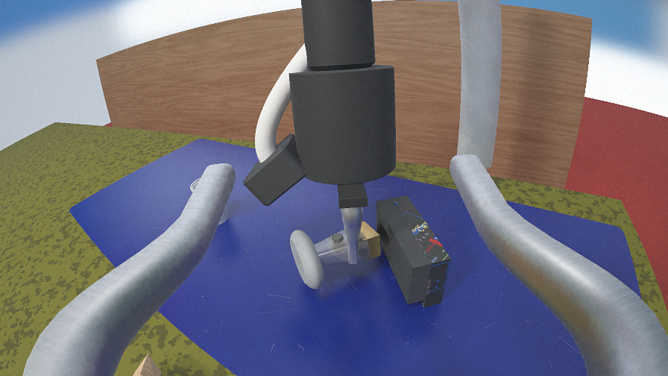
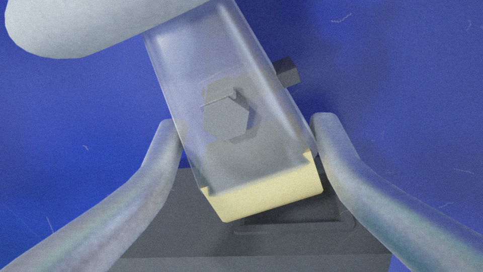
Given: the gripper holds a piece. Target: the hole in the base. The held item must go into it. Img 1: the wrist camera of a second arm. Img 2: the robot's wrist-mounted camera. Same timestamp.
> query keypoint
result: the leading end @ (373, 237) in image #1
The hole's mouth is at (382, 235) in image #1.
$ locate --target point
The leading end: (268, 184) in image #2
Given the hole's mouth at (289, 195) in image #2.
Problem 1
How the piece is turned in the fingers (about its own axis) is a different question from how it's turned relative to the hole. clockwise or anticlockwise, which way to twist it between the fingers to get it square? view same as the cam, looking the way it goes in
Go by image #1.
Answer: clockwise
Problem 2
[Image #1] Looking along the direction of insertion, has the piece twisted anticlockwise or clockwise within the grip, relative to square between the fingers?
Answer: anticlockwise
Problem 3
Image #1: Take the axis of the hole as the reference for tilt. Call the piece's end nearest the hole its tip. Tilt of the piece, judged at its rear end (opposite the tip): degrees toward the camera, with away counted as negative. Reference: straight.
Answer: 9°
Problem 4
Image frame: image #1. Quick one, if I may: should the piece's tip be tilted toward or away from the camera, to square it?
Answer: Toward
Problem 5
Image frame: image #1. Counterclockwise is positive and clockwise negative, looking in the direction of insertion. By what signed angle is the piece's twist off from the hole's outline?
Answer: +9°
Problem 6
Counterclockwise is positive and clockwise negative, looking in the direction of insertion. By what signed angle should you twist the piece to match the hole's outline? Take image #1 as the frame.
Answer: -9°
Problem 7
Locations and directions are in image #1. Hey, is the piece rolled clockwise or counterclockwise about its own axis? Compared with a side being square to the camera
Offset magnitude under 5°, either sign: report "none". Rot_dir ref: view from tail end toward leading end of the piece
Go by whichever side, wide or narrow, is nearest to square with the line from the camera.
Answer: Clockwise
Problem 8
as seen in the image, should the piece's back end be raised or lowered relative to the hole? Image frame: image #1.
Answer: it should be raised.
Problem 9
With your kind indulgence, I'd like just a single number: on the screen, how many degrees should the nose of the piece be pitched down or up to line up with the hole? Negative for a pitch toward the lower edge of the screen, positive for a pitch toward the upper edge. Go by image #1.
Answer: -7°
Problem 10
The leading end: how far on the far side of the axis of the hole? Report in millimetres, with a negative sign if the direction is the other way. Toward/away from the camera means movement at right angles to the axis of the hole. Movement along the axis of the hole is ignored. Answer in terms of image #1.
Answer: -7
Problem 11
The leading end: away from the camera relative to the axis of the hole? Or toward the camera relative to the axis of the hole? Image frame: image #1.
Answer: Toward
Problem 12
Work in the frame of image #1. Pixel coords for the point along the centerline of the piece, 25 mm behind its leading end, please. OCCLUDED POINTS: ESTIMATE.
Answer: (343, 247)
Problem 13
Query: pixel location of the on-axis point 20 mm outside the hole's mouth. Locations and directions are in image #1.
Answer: (358, 240)
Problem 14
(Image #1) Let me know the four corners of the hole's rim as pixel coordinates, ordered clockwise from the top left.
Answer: (378, 217), (388, 236), (387, 255), (378, 235)
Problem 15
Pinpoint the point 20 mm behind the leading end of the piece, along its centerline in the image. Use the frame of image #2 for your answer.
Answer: (240, 127)
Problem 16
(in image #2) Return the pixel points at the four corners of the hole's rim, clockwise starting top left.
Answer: (248, 176), (329, 170), (341, 218), (243, 222)
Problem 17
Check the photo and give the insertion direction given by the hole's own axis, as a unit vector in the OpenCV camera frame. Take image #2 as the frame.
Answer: [0.19, 0.80, 0.57]
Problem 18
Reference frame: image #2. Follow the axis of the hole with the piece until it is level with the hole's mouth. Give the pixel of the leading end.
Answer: (272, 207)
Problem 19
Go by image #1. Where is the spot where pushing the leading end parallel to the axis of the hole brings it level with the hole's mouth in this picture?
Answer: (384, 235)
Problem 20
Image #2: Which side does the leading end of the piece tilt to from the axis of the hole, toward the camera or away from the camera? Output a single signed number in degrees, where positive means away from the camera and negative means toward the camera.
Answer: -1
